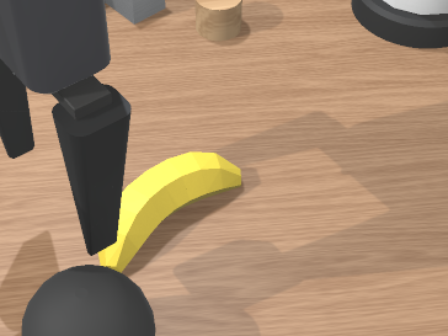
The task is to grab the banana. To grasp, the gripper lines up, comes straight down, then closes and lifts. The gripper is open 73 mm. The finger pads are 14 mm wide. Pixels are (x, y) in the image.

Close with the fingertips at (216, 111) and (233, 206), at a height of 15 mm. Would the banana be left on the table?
Yes.
